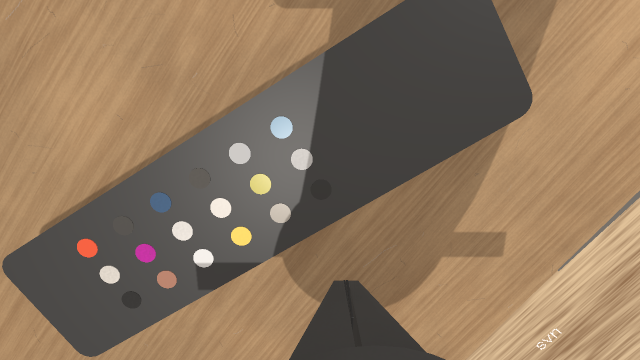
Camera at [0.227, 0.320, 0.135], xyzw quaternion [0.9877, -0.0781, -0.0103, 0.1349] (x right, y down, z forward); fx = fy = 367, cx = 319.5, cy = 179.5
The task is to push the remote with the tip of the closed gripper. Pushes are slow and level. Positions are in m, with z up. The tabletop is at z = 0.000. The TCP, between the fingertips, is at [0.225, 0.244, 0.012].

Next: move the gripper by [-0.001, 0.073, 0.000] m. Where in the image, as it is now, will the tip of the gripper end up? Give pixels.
[313, 92]

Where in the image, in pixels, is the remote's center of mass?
[255, 181]

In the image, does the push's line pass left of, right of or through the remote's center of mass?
Right of it

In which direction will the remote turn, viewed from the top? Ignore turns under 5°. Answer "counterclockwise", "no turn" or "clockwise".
counterclockwise

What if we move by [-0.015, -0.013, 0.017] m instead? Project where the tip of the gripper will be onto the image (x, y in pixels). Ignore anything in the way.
[310, 351]
